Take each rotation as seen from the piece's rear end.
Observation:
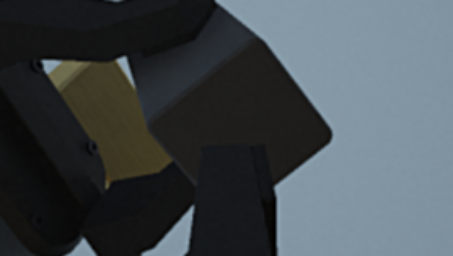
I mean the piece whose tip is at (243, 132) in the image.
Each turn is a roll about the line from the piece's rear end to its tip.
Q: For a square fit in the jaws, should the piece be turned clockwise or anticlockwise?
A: Anticlockwise
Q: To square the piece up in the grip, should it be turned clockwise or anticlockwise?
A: Anticlockwise
